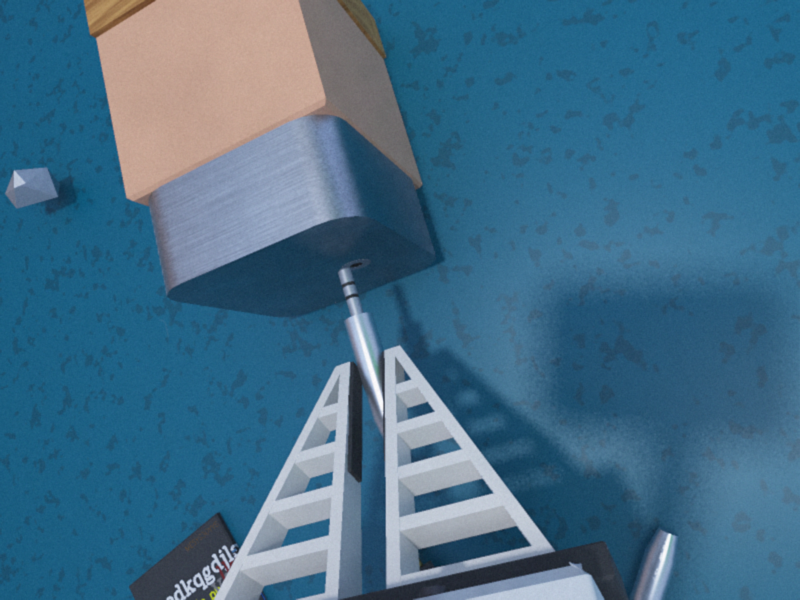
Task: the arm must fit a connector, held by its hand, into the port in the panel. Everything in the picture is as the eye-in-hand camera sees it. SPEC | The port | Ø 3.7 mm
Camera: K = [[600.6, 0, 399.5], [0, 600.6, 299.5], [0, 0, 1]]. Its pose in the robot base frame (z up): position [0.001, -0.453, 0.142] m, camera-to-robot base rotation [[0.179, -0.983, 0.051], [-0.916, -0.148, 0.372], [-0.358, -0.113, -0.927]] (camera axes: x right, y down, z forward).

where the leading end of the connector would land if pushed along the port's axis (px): (341, 259)
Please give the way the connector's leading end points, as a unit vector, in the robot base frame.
[0.87, 0.50, 0.00]
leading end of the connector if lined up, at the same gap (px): (358, 274)
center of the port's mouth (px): (356, 264)
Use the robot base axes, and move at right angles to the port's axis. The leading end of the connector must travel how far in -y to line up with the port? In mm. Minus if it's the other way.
0
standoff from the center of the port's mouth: 3 mm
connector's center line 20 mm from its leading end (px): (364, 339)
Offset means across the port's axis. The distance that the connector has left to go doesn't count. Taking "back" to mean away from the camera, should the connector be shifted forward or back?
back
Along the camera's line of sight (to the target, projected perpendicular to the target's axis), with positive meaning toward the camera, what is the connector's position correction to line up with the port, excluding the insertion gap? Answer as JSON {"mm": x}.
{"mm": -9}
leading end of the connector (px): (343, 269)
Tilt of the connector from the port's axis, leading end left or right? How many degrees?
2° left
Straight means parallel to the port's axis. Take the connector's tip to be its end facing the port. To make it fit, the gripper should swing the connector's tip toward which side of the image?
Right
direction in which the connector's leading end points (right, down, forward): [-0.30, -0.93, 0.23]
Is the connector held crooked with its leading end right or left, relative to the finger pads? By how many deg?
2° left
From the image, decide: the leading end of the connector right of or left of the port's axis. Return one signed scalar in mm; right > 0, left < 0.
-4
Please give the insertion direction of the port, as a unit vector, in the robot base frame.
[0.88, 0.47, 0.00]
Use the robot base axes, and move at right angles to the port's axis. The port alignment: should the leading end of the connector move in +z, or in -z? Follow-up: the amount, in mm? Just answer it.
9 mm -z
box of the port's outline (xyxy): [349, 262, 362, 267]
